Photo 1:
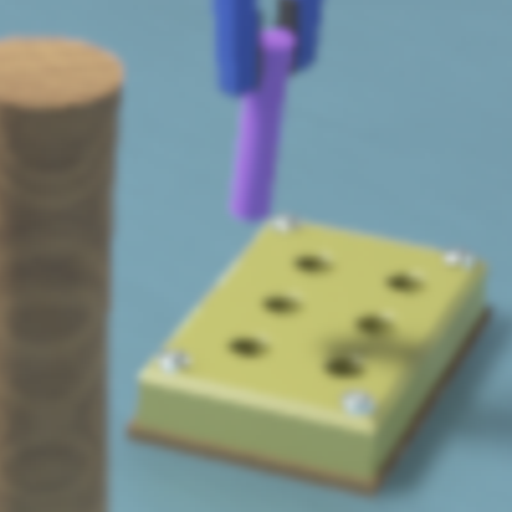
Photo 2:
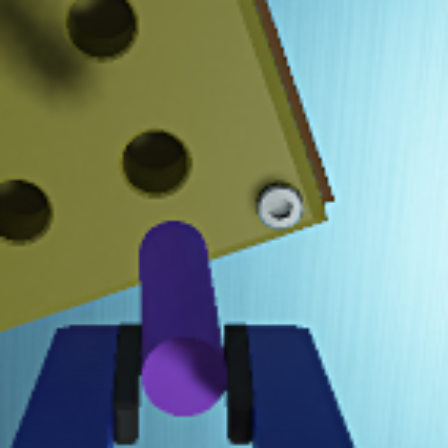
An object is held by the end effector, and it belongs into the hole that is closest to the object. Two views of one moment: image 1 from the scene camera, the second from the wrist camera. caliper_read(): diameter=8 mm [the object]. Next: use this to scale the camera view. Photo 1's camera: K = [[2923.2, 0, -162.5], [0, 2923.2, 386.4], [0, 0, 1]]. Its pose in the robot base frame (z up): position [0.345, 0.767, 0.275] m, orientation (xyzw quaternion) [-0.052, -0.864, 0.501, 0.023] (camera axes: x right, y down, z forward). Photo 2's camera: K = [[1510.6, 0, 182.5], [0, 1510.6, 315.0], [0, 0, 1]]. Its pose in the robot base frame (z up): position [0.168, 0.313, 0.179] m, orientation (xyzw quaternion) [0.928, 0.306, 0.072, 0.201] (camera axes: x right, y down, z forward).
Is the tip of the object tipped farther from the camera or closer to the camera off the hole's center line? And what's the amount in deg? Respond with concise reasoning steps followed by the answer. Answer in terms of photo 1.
If it were straight, the object would be seen about 64° from end-on
It's seen about 60° from end-on
Its rear end leans 64 - 60 = 4° closer to the camera, so its tip points farther from the camera
=> 4° farther
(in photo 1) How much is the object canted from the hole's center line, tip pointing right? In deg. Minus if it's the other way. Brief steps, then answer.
Tip at [250, 211]
30 mm back along its center line: [267, 77]
If it were straight, that would be at [259, 72]
The difference has a component of 8.3 px right
At about 5.24 px/mm, that's 8.3 / 5.24 = 1.6 mm
Its rear end leans asin(1.6 / 30) = 3° that way, so its tip points left
=> -3
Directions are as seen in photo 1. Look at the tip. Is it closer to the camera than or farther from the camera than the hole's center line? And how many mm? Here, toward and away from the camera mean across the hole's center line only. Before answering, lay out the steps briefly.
Photo 1: tip at [250, 211], hole at [250, 346]
Photo 2: tip at [173, 253], hole at [155, 163]
Let g be the gap along the axis, d the offset away from photo 1's camera, and s the offset to the right in photo 1
s ≈ -1.7 mm
In photo 1 it looks 26.5 mm out along the axis: 0.88 g + 0.48 d = 26.5
In photo 2 it looks 2.3 mm across the axis (right is positive): -0.77 d - 0.64 s = 2.3
Solving: g = 31.0 mm, d = -1.6 mm
=> 1.6 mm closer
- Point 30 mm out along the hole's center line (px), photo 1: [259, 213]
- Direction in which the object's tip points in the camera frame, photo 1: [-0.03, 0.83, 0.56]
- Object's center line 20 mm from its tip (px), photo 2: [178, 311]
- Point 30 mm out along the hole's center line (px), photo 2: [153, 247]
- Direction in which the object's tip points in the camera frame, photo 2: [-0.03, -0.34, 0.94]
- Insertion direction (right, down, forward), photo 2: [-0.01, -0.42, 0.91]
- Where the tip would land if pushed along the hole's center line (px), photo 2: [172, 166]
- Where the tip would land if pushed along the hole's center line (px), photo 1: [242, 349]
